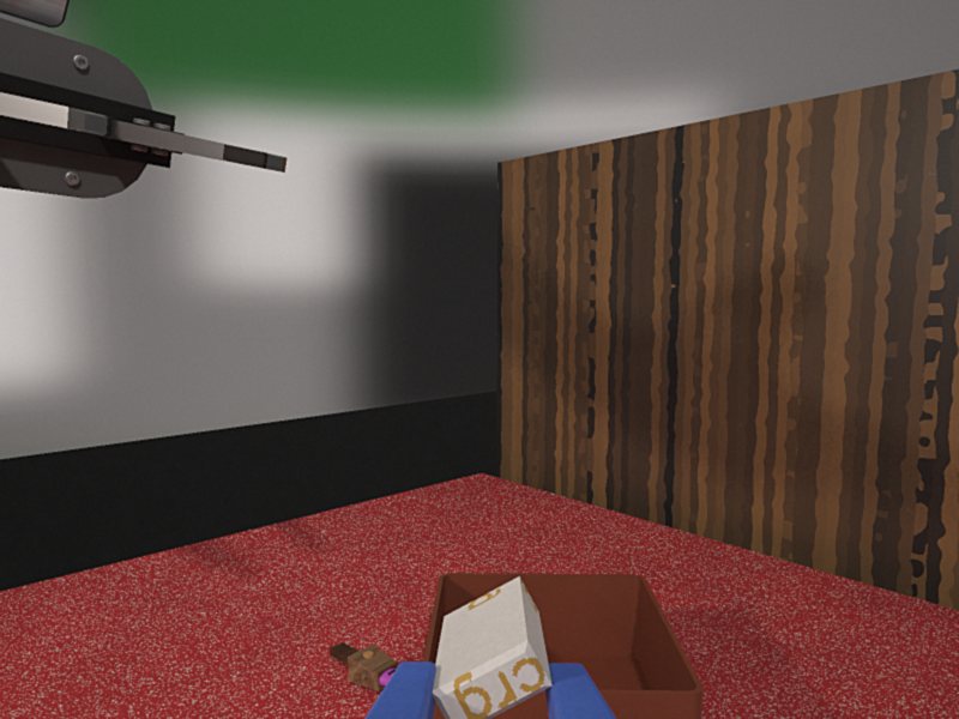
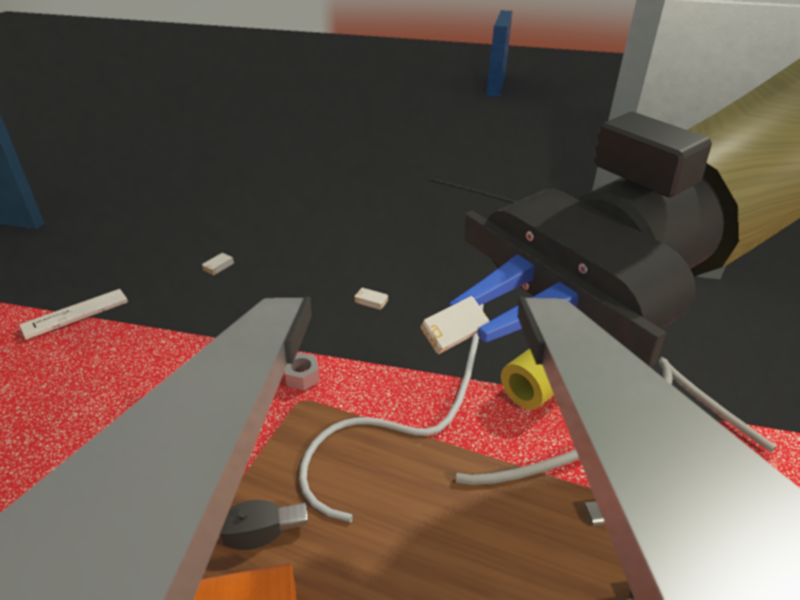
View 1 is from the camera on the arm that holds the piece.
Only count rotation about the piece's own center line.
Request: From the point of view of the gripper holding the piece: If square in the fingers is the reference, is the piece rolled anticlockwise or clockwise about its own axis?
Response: Anticlockwise
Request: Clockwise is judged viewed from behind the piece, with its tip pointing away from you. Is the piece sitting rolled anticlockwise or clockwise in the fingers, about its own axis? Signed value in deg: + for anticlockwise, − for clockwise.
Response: 28.6
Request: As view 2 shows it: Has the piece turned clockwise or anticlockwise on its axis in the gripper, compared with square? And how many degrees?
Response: 28.6° clockwise
